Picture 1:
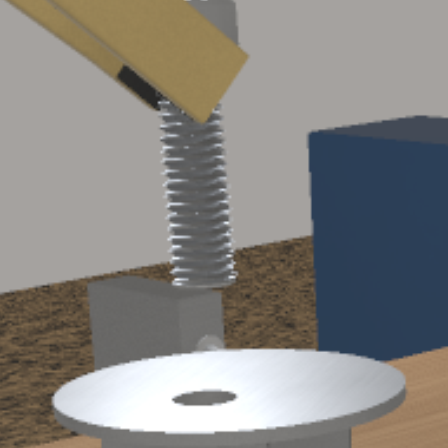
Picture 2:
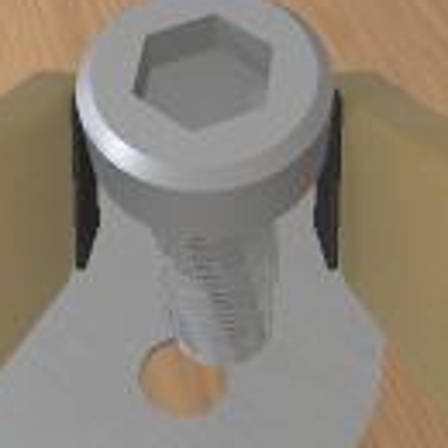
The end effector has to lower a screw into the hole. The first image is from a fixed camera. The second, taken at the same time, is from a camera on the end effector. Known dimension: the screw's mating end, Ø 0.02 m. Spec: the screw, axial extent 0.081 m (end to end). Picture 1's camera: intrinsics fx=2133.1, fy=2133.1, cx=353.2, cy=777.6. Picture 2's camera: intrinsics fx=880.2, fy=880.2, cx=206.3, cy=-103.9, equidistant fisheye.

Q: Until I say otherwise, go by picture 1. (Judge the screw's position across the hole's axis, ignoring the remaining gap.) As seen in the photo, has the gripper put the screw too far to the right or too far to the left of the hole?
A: It has put it too far to the right.
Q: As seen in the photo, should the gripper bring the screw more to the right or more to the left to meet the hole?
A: It should bring it more to the left.
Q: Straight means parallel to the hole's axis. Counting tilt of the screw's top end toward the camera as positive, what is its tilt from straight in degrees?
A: -2°
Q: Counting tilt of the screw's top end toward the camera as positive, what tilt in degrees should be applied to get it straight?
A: 2°
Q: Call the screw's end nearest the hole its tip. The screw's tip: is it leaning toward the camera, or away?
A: toward
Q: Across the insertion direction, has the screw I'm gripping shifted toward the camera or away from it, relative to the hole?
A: It has shifted toward the camera.
